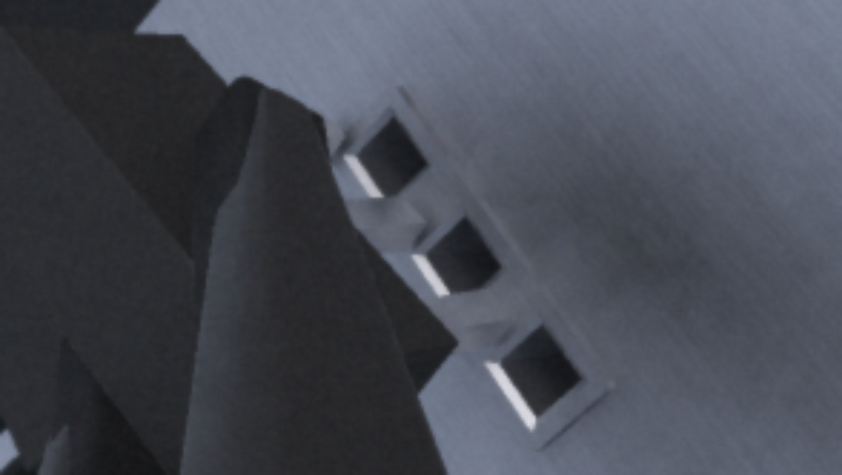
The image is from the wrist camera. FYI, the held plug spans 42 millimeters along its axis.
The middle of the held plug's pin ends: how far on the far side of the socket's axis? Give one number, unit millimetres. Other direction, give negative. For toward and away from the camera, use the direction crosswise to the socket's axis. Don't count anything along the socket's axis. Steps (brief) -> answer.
Tip at (404, 223), socket at (457, 261)
Gap along the axis ≈ 0.6 mm
Pushed straight in, it lands at (407, 223)
Its miss has a component of 47.0 px to the far side
Scale that way ≈ 9.18 px/mm
Offset = 47.0 / 9.18 = 5.1 mm
So: +5.1

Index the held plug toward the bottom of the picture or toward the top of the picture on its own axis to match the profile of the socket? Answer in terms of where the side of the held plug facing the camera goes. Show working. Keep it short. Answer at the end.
Across its tip, its midline runs from (313, 124) to (504, 332)
Matched to the socket, that would run from (324, 111) to (491, 346)
So it's rolled about 8° toward the top of the picture
So: down

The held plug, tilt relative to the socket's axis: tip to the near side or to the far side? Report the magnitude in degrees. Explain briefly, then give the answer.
If it were straight, the held plug would be seen about 35° from end-on
It's seen about 34° from end-on
Its back end leans 35 - 34 = 1° to the near side, so its tip points to the far side
So: 1 degree to the far side

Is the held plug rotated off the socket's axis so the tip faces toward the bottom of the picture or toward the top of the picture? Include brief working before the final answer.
Tip at (404, 223)
30 mm back along its center line: (193, 242)
If it were straight, that would be at (188, 232)
The difference has a component of 10.1 px toward the bottom of the picture
At about 12.73 px/mm, that's 10.1 / 12.73 = 0.8 mm
Its back end leans asin(0.8 / 30) = 2° that way, so its tip points toward the top of the picture
So: up
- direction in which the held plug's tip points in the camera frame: [0.66, 0.05, 0.75]
